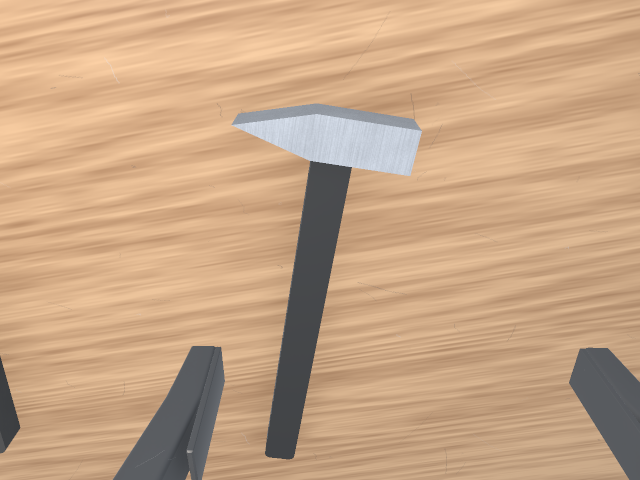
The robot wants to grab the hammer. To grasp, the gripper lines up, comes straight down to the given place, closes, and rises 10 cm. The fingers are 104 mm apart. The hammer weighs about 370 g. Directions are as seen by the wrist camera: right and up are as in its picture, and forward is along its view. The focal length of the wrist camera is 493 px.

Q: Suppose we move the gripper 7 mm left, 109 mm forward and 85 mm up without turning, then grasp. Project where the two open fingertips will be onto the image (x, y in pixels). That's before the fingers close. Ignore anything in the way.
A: (251, 147) and (452, 148)

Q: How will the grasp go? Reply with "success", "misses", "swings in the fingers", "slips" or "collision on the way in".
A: success

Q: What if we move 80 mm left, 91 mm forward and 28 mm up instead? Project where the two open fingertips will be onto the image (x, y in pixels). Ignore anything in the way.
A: (93, 256) and (310, 258)

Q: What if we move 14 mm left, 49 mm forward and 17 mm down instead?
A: (211, 375) and (473, 376)
